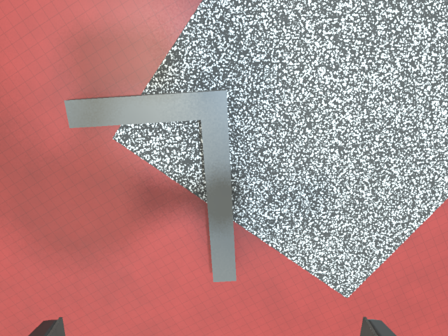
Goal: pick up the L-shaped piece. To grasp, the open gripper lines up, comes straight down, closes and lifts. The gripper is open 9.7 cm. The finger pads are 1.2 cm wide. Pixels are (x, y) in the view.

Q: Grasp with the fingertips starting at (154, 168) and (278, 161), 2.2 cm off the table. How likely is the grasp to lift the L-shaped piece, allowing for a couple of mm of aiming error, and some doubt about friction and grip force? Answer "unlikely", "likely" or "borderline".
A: unlikely
